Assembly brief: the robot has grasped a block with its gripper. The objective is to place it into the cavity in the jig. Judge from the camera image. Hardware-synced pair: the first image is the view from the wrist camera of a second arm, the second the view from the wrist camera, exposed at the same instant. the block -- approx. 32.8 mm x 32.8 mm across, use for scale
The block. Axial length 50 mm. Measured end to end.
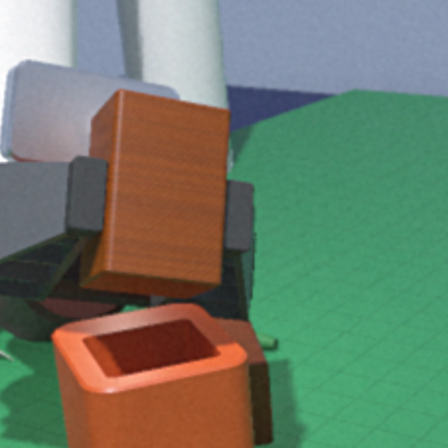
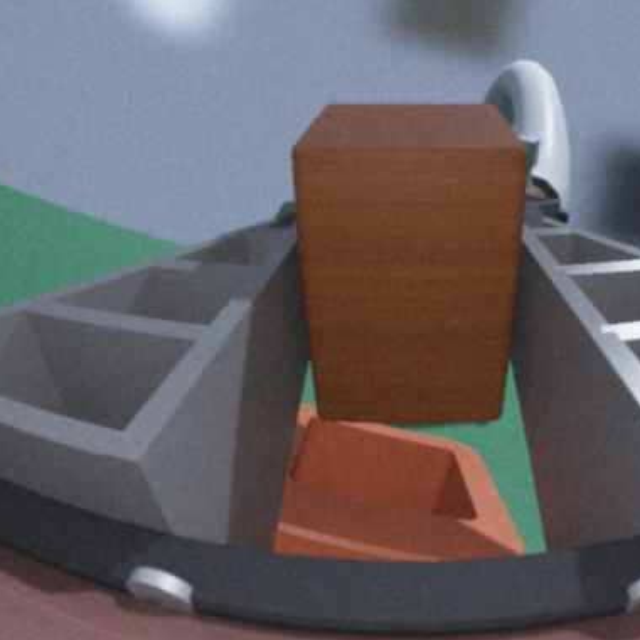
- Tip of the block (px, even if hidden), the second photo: [409, 368]
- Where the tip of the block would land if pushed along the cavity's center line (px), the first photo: [155, 352]
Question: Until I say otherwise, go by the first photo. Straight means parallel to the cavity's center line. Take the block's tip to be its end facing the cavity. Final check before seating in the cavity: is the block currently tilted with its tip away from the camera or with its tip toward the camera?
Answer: It is tilted with its tip 28° toward the camera.
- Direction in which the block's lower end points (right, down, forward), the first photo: [-0.04, 0.99, -0.11]
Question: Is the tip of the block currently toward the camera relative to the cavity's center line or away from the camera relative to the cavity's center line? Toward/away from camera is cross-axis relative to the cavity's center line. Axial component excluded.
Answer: Toward
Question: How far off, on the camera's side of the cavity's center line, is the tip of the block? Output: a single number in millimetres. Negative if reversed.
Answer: +4.7
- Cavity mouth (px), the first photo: [150, 346]
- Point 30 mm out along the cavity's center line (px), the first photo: [139, 249]
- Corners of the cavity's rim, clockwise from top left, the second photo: [310, 414], [453, 449], [480, 522], [287, 479]
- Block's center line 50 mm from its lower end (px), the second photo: [409, 123]
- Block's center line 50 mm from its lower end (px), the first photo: [159, 114]
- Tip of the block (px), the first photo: [148, 286]
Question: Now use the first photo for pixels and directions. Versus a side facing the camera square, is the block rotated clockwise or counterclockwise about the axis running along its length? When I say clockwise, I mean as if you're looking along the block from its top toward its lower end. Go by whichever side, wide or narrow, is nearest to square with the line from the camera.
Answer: Counterclockwise
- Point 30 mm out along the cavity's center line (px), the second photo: [426, 328]
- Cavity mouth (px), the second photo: [383, 465]
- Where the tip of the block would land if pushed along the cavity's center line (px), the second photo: [382, 455]
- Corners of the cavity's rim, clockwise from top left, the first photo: [80, 338], [187, 317], [223, 355], [107, 379]
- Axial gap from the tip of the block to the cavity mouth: 20.3 mm
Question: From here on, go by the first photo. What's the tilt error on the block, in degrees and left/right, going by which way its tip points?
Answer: 10° left
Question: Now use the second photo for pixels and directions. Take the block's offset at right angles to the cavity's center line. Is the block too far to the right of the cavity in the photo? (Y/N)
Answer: N
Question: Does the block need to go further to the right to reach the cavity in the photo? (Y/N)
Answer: Y
